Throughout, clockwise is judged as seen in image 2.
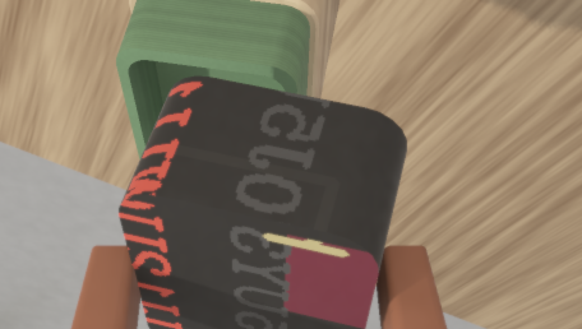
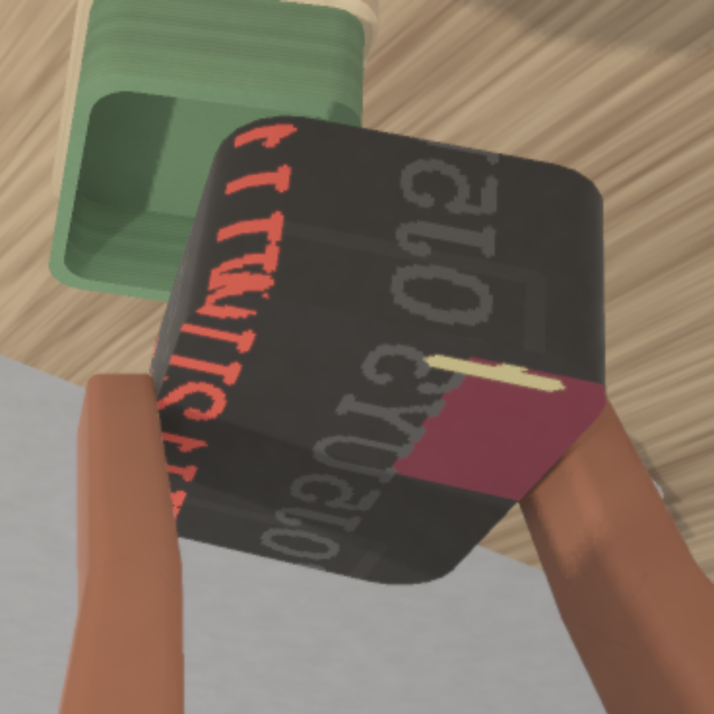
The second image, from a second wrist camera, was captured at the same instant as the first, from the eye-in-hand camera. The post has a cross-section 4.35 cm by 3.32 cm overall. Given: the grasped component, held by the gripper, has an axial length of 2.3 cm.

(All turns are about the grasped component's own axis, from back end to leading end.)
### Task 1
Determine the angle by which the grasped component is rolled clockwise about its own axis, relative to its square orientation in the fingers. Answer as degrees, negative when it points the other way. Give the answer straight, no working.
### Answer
0

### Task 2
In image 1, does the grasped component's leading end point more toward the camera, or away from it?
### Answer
away
